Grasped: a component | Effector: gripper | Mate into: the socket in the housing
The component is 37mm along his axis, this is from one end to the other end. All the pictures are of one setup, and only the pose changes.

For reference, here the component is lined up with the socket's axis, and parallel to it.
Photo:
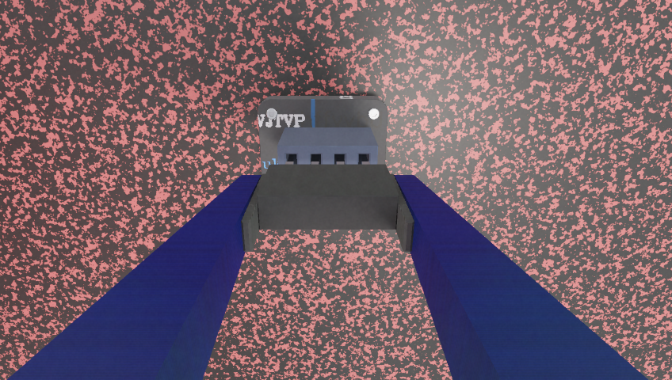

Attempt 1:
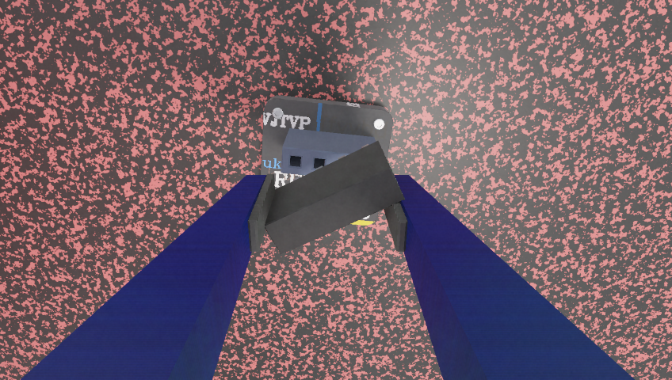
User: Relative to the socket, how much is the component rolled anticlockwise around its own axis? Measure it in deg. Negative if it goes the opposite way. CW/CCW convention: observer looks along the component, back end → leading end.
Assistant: +33
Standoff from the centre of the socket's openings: 5.8 mm

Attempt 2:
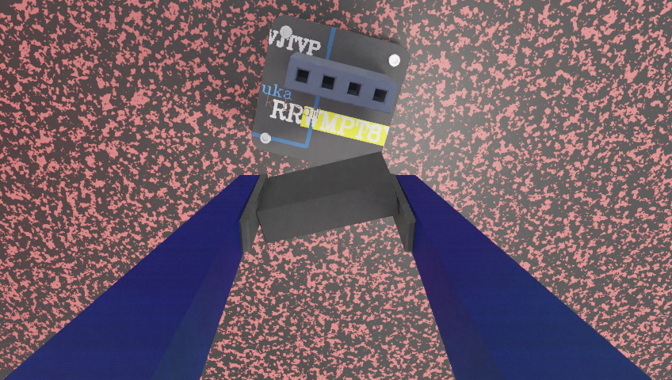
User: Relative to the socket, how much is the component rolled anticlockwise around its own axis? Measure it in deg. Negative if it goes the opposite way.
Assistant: +28
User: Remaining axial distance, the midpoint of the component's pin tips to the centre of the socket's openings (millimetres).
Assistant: Can't tell exactly from nearly end-on: probably 0 to 13 mm. A look from the side would settle it.

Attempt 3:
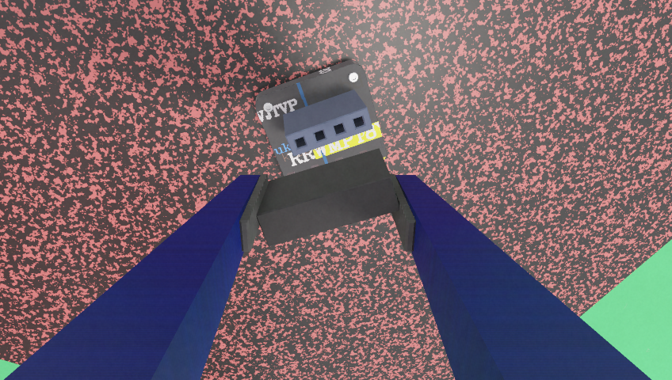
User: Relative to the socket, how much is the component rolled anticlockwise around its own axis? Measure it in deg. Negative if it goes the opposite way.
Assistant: -1
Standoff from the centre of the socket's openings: 32.0 mm

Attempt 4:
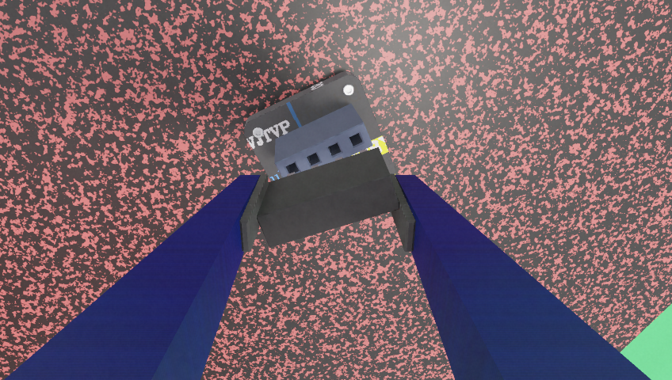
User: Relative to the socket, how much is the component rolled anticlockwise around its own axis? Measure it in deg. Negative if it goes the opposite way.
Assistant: -6
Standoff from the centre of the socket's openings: 10.9 mm

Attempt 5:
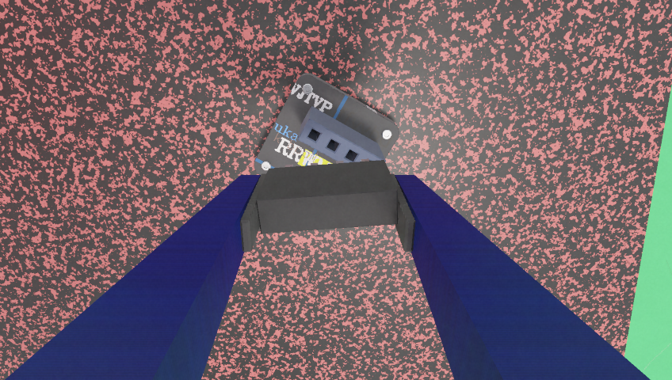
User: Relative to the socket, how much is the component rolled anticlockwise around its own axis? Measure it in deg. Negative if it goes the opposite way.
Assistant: +34
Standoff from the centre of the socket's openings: 23.6 mm
